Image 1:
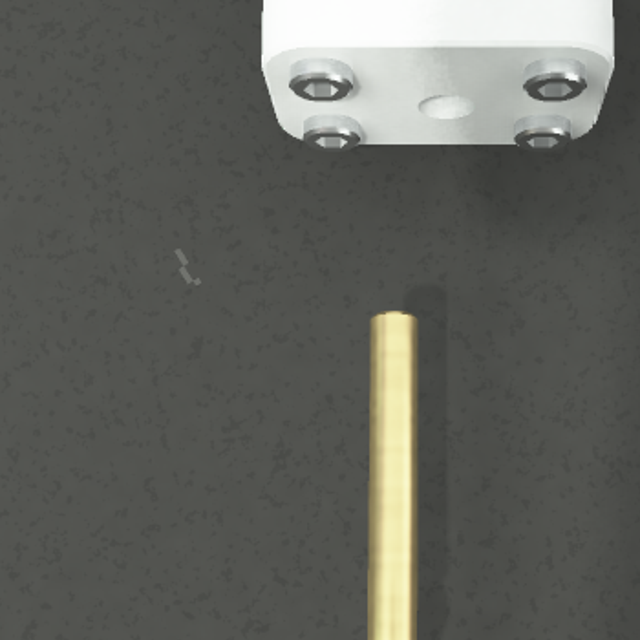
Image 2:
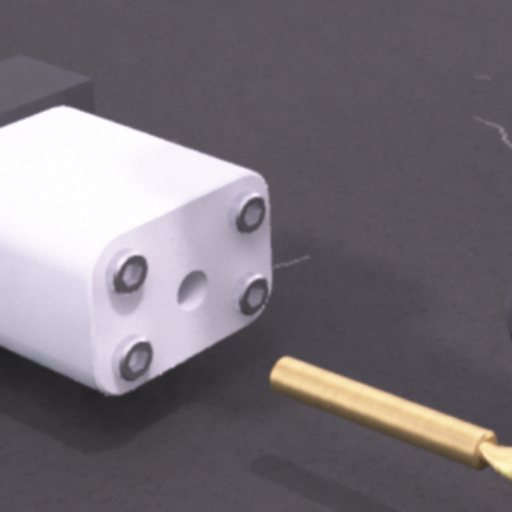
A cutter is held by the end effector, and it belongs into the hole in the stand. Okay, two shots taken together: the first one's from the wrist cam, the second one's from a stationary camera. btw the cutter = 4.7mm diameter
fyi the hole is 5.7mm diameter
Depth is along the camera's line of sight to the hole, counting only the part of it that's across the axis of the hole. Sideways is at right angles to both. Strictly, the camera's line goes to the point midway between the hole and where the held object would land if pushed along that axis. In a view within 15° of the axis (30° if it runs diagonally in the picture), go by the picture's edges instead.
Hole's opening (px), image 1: [446, 107]
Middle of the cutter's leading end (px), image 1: [394, 315]
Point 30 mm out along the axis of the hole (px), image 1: [447, 405]
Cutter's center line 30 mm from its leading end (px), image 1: [392, 621]
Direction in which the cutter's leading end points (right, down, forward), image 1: [0.00, -0.98, 0.19]
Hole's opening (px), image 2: [192, 290]
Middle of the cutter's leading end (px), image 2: [280, 374]
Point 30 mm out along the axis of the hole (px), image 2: [364, 360]
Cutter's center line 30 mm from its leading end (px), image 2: [470, 445]
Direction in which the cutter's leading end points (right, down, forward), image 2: [-0.82, -0.18, 0.53]
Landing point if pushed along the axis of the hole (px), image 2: [165, 325]
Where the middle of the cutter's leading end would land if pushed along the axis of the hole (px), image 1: [395, 119]
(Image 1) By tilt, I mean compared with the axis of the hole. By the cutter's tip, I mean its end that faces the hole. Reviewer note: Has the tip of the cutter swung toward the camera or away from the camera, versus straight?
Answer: The tip has swung 2° away from the camera.
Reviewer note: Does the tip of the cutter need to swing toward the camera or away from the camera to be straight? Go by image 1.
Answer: The tip needs to swing 2° toward the camera.
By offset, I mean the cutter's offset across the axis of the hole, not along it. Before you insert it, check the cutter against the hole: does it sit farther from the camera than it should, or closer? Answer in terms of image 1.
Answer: Farther
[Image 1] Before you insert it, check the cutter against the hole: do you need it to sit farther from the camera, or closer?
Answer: Closer
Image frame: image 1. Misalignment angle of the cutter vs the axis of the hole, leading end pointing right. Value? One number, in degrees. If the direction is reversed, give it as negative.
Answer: 0
